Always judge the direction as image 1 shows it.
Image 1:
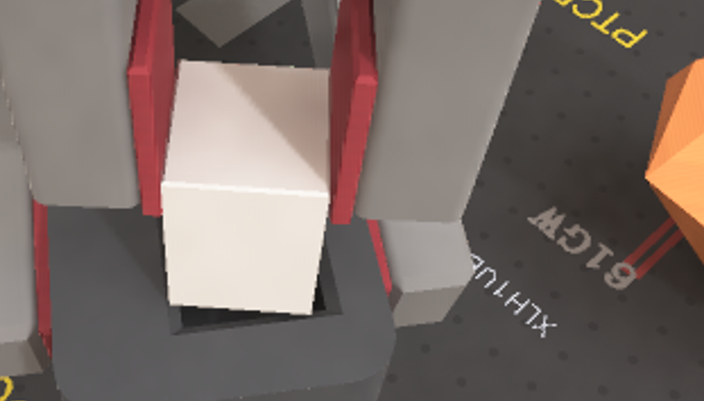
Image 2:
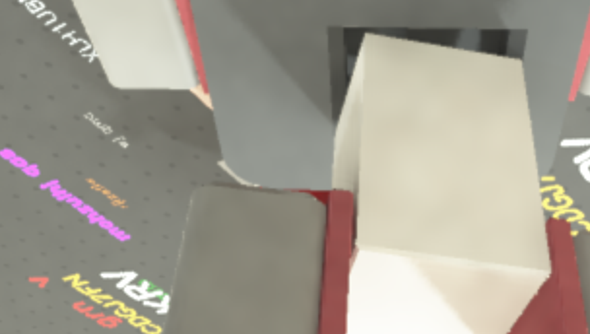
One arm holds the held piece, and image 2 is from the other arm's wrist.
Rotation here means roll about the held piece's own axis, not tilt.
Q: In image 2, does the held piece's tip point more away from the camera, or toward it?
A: away

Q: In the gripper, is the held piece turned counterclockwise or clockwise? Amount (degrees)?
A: clockwise, 1.7 deg

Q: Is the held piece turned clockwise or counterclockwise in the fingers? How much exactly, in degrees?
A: clockwise, 1.7 deg
